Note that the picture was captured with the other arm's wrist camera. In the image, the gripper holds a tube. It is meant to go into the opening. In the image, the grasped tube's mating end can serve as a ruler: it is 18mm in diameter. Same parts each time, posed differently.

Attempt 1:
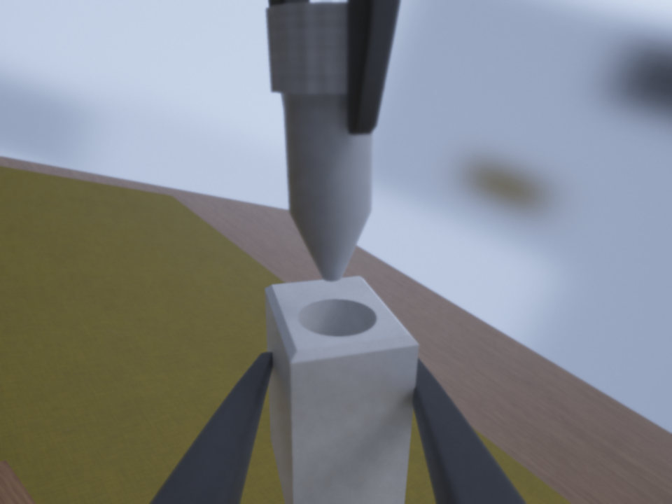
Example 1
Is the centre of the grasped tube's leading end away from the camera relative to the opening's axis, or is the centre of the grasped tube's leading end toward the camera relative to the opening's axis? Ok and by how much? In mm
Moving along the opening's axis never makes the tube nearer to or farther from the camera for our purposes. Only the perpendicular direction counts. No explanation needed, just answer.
1.2 mm toward

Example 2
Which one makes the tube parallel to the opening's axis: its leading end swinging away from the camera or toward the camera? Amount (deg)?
1° toward

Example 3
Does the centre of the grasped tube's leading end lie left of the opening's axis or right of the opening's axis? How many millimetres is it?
1.5 mm left
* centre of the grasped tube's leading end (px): [331, 277]
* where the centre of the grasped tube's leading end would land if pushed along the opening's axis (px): [331, 318]

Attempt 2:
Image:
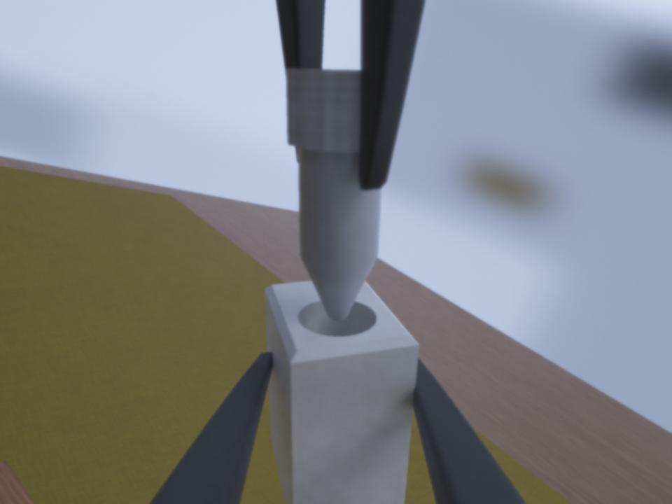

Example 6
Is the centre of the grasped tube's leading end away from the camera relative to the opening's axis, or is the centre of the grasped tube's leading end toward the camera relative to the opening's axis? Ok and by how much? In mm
0.0 mm

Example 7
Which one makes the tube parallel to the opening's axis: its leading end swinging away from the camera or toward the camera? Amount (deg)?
0°

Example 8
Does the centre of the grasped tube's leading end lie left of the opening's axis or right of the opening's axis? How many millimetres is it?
0.0 mm
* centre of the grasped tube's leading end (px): [337, 315]
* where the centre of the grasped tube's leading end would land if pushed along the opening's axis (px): [337, 316]

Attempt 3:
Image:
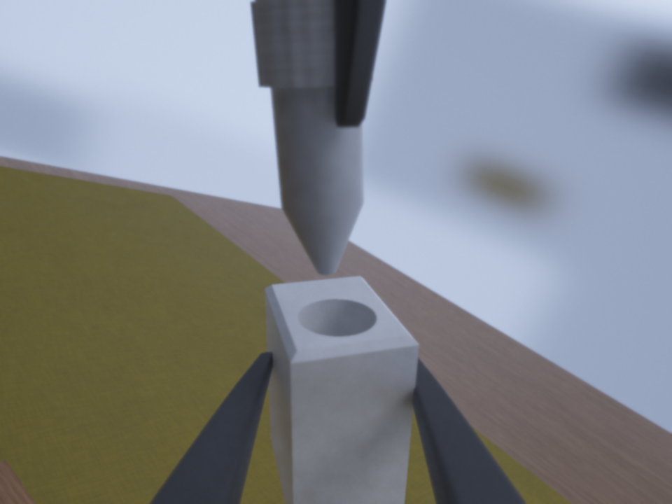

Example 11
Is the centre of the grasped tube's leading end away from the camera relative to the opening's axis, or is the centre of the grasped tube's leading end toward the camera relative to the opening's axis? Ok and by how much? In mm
0.5 mm toward

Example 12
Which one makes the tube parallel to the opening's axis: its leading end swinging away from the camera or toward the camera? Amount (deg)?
2° toward

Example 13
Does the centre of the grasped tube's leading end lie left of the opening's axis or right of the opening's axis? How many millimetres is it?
2.8 mm left
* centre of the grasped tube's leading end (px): [326, 270]
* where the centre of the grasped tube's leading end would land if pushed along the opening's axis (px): [325, 317]

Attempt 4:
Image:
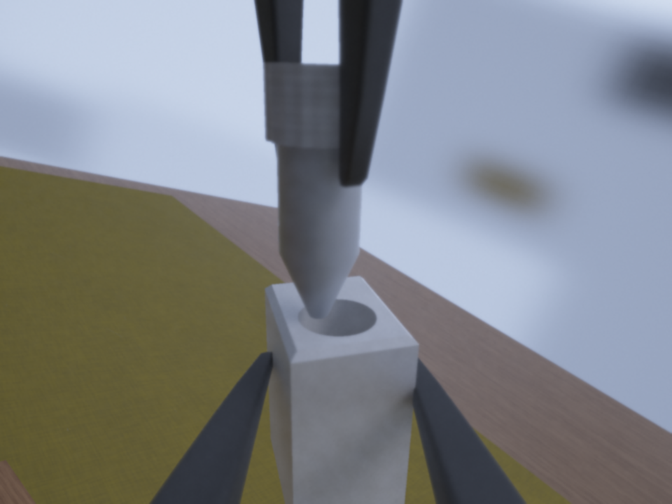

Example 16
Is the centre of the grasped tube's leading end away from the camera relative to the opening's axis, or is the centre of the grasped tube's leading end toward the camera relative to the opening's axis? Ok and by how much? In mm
1.2 mm toward

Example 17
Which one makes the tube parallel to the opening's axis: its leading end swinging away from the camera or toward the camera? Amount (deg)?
1° toward

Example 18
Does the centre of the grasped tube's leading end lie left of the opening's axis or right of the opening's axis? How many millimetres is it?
4.6 mm left
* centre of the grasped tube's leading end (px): [318, 314]
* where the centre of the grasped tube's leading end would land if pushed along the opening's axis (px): [318, 318]
